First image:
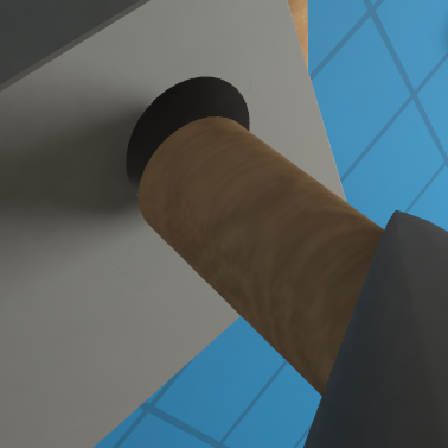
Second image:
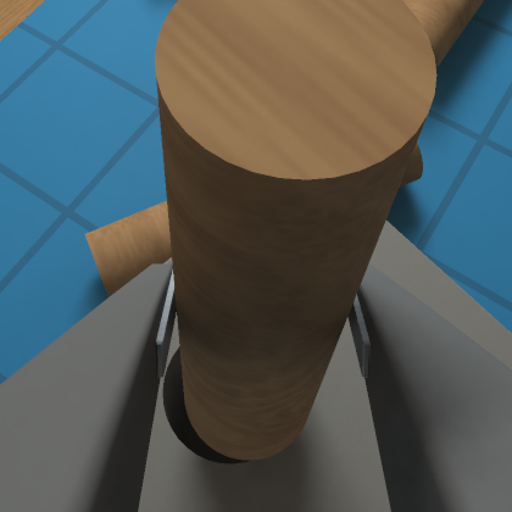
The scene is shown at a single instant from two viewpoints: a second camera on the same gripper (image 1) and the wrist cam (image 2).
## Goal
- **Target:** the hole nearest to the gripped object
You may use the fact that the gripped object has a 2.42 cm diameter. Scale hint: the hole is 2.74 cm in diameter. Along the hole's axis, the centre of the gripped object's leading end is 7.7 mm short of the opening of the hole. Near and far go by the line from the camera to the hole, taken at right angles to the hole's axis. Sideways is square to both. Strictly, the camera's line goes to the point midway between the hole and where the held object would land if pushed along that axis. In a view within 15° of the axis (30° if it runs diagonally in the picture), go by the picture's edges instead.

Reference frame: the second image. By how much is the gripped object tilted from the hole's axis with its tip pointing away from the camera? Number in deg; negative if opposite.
0

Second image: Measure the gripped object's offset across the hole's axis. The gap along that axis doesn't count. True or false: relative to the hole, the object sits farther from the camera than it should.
False

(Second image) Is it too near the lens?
Yes

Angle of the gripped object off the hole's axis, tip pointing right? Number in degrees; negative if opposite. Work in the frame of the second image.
-3

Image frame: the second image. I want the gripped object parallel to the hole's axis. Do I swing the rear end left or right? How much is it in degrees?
3 degrees left
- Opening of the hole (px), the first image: [191, 144]
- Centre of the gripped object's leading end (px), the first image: [198, 176]
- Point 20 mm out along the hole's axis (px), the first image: [255, 189]
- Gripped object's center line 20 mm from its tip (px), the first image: [264, 232]
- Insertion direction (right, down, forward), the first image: [-0.70, -0.37, 0.61]
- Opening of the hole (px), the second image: [231, 388]
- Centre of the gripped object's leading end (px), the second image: [248, 390]
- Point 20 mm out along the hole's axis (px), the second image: [229, 356]
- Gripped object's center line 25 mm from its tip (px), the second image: [254, 347]
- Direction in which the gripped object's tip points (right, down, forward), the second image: [-0.05, 0.60, 0.80]
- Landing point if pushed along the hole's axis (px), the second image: [248, 401]
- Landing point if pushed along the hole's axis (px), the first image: [175, 159]

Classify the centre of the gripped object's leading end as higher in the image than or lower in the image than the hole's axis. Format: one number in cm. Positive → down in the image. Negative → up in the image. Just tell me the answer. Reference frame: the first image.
0.4

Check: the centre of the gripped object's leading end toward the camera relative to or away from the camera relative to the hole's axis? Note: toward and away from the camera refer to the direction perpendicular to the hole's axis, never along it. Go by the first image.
Toward
